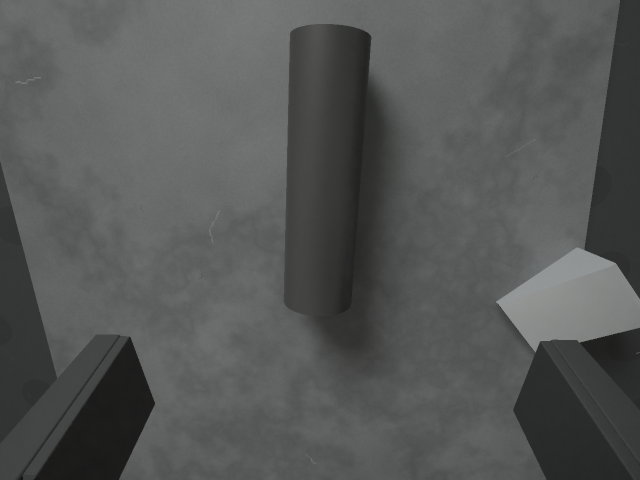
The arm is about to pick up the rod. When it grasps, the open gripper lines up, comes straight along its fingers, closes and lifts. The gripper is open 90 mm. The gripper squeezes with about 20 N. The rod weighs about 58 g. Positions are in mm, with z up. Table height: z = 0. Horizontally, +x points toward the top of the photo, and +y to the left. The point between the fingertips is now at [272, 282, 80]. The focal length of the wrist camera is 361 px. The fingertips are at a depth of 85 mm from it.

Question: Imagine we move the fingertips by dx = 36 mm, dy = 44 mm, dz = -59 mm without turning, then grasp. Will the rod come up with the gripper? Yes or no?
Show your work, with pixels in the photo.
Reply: Open fingertips: [96, 189] and [335, 189]
Their height above the table: 21 mm
Way in: a finger hits the rod at [336, 227].
Answer: No

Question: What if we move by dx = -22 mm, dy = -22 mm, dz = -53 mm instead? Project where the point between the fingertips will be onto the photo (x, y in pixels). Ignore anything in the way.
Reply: [387, 341]
